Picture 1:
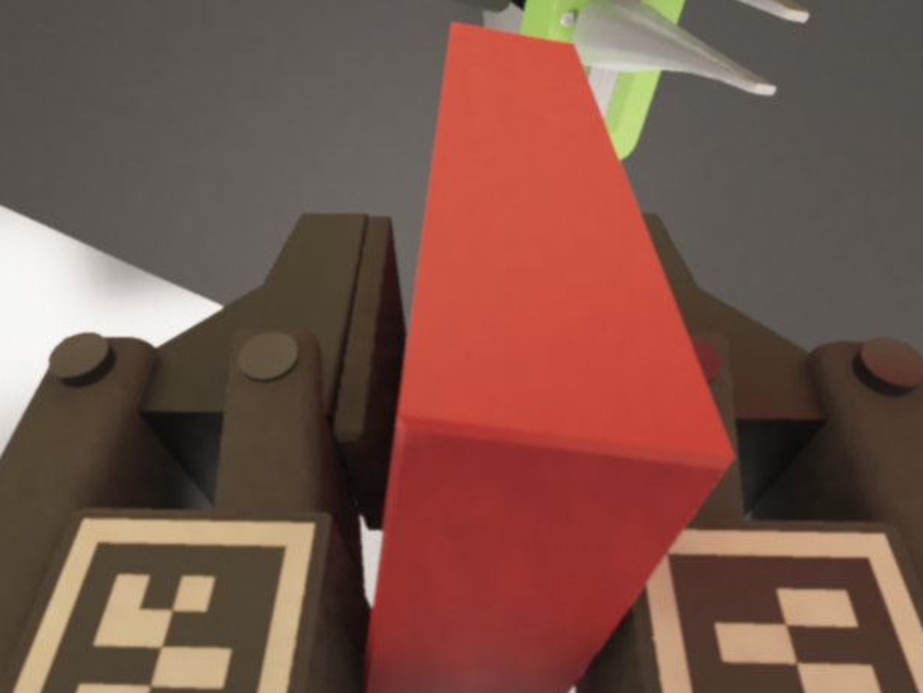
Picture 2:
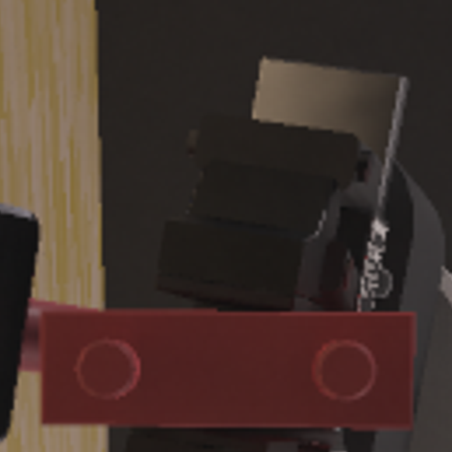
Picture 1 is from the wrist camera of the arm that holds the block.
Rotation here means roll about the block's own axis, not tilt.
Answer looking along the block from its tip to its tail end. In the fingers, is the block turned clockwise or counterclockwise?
counterclockwise

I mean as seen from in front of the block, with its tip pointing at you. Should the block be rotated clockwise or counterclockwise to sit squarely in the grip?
clockwise

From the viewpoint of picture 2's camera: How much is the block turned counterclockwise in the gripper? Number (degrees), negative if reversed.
10

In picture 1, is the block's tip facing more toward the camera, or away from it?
away
